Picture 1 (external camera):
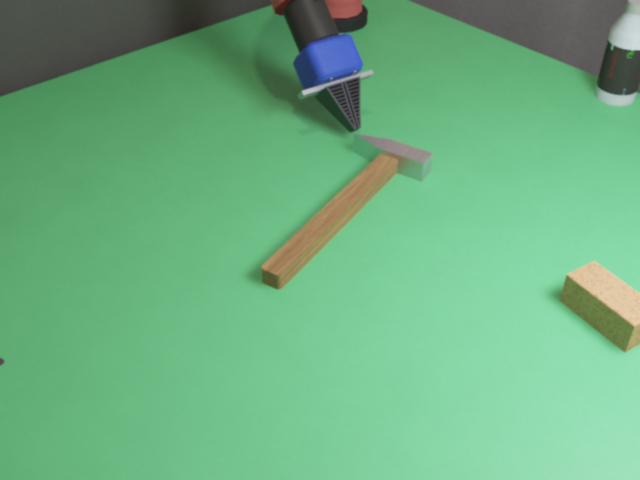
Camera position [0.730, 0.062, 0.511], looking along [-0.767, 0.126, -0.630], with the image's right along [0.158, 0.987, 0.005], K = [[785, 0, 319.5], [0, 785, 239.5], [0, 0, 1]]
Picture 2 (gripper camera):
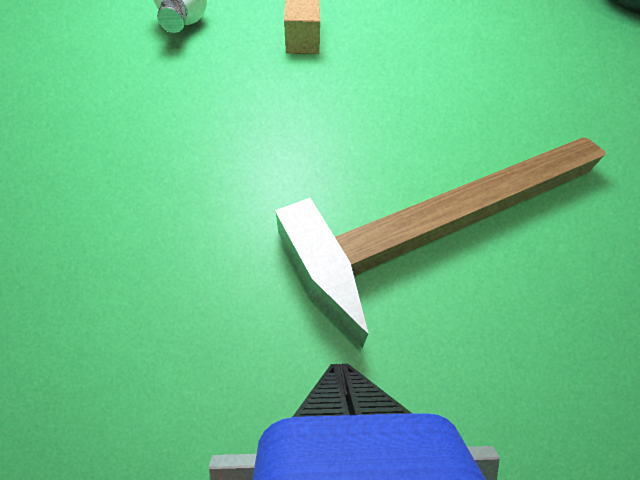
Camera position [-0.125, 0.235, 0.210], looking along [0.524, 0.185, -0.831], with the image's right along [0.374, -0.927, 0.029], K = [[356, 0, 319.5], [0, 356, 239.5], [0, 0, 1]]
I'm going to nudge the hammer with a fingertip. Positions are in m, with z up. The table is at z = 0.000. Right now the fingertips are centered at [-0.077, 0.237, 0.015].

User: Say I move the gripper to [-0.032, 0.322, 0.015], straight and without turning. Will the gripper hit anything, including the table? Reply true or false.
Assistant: false
